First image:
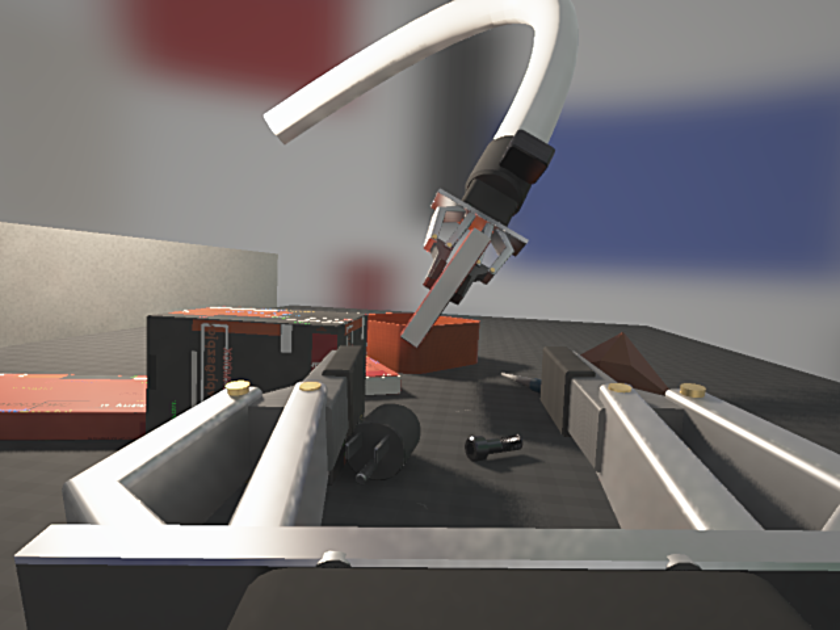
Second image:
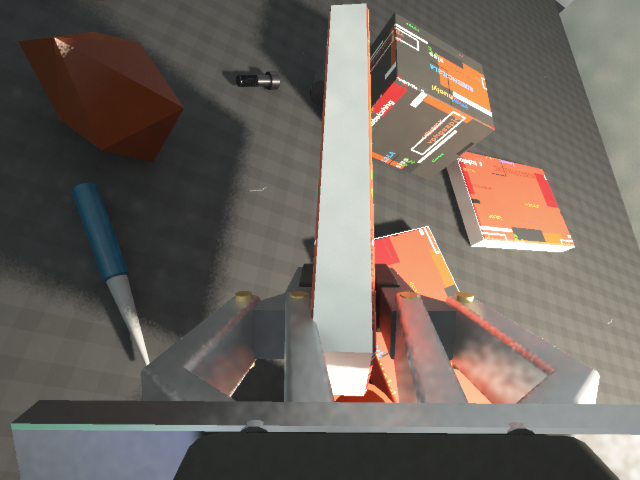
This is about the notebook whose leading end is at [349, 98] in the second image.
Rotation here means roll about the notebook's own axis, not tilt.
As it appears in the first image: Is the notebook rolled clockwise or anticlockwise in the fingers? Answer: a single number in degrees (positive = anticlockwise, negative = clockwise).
-4.2
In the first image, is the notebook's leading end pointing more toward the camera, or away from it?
Toward
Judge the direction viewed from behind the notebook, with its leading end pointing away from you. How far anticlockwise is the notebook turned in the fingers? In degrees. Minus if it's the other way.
4.2
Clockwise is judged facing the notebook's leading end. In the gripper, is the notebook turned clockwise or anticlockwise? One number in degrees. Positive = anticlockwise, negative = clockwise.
-4.2
